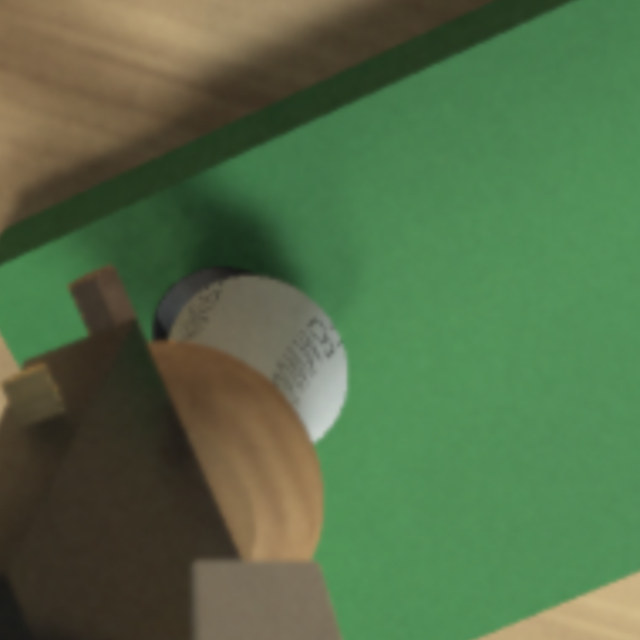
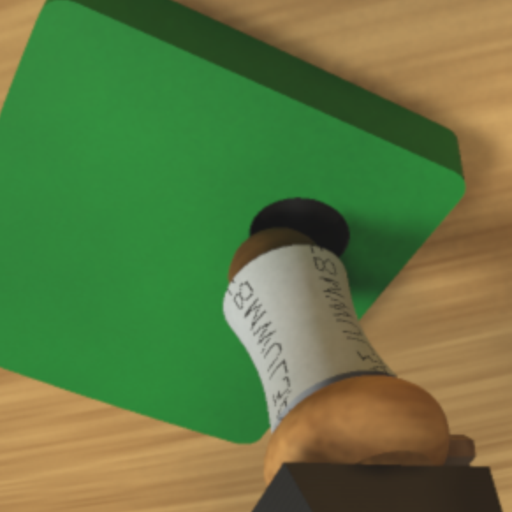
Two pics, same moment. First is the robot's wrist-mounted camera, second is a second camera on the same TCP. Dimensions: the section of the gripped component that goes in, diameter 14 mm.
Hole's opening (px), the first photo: [222, 331]
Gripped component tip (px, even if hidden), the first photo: [271, 342]
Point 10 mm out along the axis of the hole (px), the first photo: [225, 380]
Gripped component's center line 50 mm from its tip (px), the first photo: [127, 565]
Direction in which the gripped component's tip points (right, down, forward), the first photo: [0.27, -0.08, 0.96]
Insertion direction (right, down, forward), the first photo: [0.00, -0.25, 0.97]
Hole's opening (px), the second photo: [299, 235]
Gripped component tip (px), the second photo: [270, 259]
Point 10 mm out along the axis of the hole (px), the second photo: [298, 285]
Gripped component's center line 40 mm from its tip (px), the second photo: [367, 476]
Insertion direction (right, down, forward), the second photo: [-0.13, -0.67, 0.73]
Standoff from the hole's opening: 2 mm
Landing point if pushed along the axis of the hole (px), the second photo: [271, 249]
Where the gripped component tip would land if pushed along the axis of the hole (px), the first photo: [270, 332]

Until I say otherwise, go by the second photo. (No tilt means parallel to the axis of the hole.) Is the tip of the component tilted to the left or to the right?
The tip is tilted to the left.

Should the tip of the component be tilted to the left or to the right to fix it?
The tip should be tilted to the right.

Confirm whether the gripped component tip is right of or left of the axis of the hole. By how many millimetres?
Left, 4 mm

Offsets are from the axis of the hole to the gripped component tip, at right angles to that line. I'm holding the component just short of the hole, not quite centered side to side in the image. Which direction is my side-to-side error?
Leftward.

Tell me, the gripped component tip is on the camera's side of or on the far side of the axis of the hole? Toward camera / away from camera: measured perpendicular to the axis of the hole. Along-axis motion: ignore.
Far side

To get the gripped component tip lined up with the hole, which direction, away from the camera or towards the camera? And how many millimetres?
Towards, 3 mm
